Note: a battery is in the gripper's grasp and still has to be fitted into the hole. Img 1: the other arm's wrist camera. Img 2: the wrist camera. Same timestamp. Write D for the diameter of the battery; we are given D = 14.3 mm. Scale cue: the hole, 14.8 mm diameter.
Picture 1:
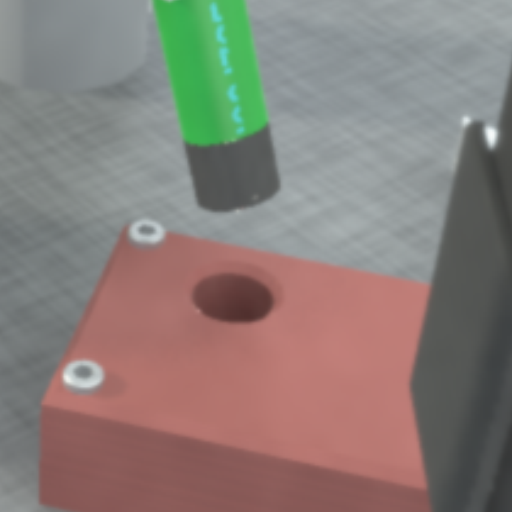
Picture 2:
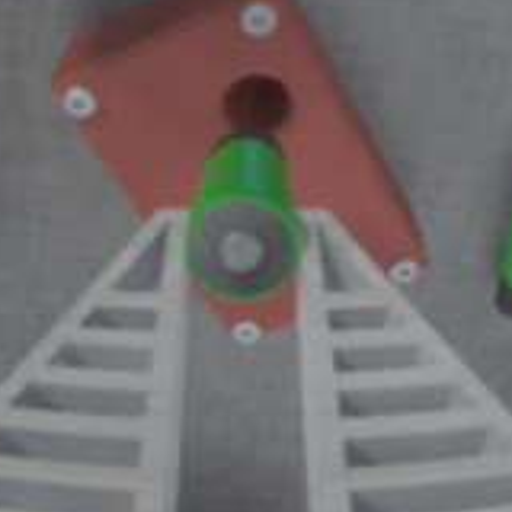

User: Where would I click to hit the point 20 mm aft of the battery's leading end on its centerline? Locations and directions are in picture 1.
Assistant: [215, 81]
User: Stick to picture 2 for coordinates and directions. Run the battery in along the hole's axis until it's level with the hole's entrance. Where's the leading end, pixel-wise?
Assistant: [247, 109]
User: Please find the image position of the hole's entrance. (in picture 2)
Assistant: [257, 109]
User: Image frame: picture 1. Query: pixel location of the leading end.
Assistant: [239, 195]
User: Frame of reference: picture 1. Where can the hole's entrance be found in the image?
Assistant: [233, 291]
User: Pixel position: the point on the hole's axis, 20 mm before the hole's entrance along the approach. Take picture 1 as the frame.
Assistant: [245, 197]
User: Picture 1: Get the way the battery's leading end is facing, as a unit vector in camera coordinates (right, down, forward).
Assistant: [0.23, 0.85, 0.47]
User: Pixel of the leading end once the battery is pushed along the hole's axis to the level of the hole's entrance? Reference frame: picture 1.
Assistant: [226, 295]
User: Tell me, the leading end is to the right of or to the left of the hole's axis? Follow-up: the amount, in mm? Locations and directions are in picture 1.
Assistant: 1 mm left
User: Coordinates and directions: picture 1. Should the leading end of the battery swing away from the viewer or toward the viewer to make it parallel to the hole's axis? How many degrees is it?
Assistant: 12° away
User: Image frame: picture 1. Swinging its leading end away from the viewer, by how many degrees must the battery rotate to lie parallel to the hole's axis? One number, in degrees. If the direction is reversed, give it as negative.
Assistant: +12
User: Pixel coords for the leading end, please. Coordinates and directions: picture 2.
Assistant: [247, 165]
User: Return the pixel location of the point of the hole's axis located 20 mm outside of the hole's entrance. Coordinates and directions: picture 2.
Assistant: [258, 161]
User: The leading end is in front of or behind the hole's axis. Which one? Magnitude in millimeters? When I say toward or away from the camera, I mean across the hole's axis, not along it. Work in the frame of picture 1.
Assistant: 2 mm in front
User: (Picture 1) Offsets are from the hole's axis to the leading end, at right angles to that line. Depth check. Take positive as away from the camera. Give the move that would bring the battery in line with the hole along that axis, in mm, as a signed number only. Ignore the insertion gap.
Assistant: +2
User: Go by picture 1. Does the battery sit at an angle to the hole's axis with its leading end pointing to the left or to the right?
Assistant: Right
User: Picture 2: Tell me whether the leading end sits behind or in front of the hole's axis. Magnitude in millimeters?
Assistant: 0 mm
